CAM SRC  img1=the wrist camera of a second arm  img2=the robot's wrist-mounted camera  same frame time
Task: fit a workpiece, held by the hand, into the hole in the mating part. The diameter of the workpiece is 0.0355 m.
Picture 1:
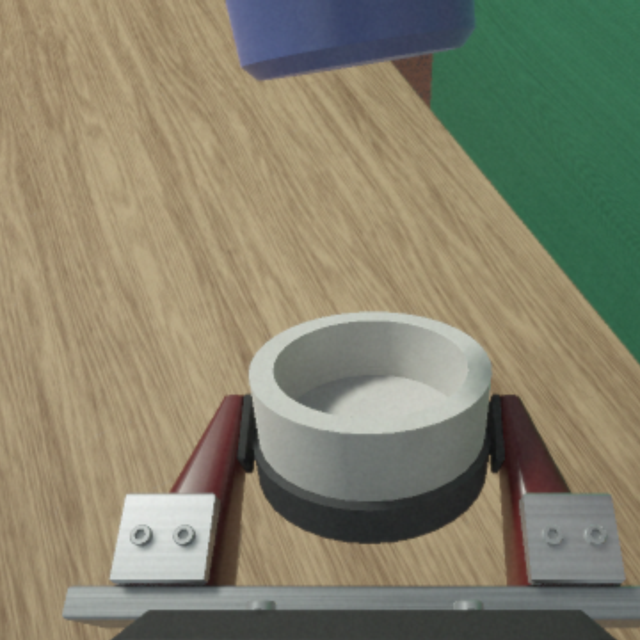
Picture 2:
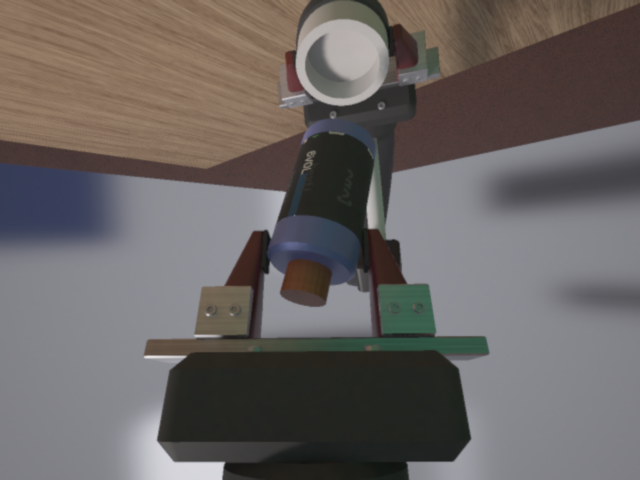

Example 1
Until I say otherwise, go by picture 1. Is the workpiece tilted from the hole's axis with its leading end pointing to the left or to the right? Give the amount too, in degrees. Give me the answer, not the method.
right, 7.9 degrees

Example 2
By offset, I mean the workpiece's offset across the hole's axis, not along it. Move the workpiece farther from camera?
Yes

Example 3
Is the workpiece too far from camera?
No

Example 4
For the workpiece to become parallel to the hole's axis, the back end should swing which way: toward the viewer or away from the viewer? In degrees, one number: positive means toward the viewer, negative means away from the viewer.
4.6
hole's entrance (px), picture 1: x=370, y=362
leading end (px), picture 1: x=359, y=64
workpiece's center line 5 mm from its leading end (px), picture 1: x=354, y=24
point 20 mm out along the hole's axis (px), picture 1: x=368, y=270
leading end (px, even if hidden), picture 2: x=339, y=145
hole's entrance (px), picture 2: x=341, y=67
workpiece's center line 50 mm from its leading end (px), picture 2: x=318, y=234
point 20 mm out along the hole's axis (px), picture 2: x=341, y=92
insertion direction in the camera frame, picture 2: [0.05, -0.89, 0.45]
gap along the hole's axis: 54 mm
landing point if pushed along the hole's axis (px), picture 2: x=341, y=72
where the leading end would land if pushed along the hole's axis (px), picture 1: x=367, y=368

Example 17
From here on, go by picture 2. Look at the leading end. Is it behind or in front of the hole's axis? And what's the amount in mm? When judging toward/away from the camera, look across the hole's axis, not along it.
behind, 3 mm

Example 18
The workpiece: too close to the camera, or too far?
Too far
